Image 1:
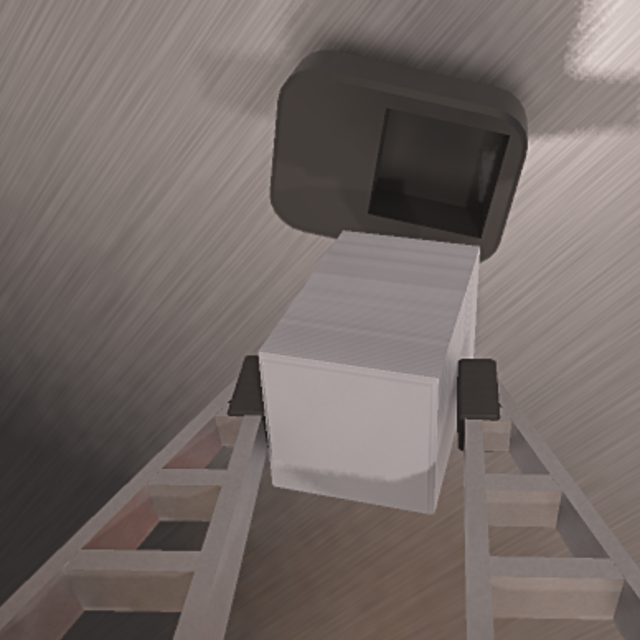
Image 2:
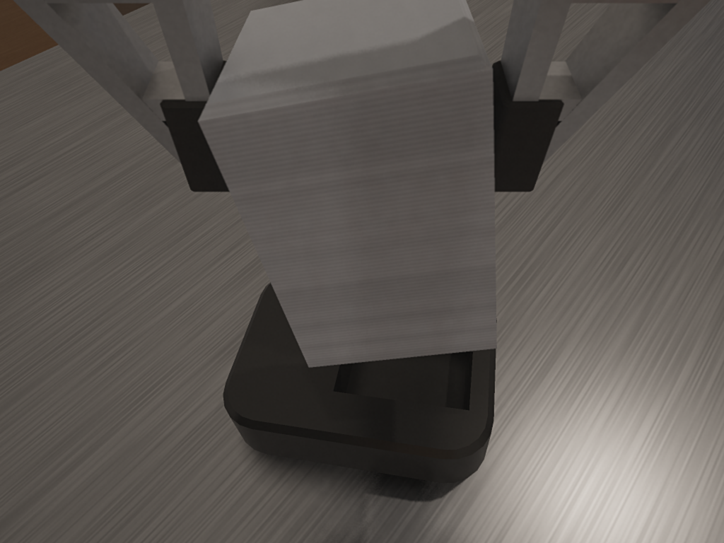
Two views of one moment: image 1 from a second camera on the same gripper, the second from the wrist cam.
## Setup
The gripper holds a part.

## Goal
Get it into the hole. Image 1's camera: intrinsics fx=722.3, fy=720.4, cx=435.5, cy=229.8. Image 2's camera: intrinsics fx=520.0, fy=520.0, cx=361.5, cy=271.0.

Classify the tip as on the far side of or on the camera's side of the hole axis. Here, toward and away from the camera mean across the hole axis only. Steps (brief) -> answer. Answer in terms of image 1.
Image 1: tip at (411, 295), hole at (435, 176)
Image 2: tip at (398, 293), hole at (408, 343)
Let g be the gap along the axis, d the offset away from image 1's camera, and s the offset to the right in image 1
s ≈ -0.4 mm
In image 1 it looks 28.3 mm out along the axis: 0.47 g + 0.88 d = 28.3
In image 2 it looks 9.2 mm out along the axis: 0.54 g - 0.84 d - 0.1 s = 9.2
Solving: g = 36.6 mm, d = 12.6 mm
So: far side
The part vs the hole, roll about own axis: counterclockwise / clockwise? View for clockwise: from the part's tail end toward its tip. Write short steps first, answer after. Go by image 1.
Across its tip, its midline runs from (351, 287) to (472, 302)
Matched to the hole, that would run from (352, 277) to (470, 312)
So it's rolled about 11° counterclockwise
So: counterclockwise
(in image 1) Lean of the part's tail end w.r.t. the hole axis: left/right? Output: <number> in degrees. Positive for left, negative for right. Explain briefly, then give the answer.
Tip at (411, 295)
30 mm back along its center line: (376, 374)
If it were straight, that would be at (393, 386)
The difference has a component of 19.0 px left
At about 5.07 px/mm, that's 19.0 / 5.07 = 3.7 mm
Its tail end leans asin(3.7 / 30) = 7° that way, so its tip points right
So: +7
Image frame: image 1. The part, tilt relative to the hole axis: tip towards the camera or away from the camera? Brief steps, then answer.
If it were straight, the part would be seen about 38° from end-on
It's seen about 35° from end-on
Its tail end leans 38 - 35 = 3° towards the camera, so its tip points away from the camera
So: away
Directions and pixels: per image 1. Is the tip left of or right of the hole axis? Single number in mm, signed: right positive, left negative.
-0.4
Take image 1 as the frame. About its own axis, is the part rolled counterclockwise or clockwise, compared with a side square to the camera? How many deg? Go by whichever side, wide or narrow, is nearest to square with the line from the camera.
19 degrees counterclockwise
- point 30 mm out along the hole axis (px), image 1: (424, 236)
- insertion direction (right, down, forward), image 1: [0.09, -0.53, 0.85]
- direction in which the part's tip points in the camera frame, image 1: [0.20, -0.44, 0.87]
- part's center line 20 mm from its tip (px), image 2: (380, 210)
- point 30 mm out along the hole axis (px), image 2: (407, 266)
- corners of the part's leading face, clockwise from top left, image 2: (328, 251), (465, 233), (488, 347), (318, 365)
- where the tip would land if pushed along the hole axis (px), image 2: (401, 387)
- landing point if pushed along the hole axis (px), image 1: (426, 215)
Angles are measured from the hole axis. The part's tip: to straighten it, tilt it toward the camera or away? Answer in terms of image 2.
Away, by 5°.
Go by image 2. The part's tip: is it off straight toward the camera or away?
Toward, by 5°.
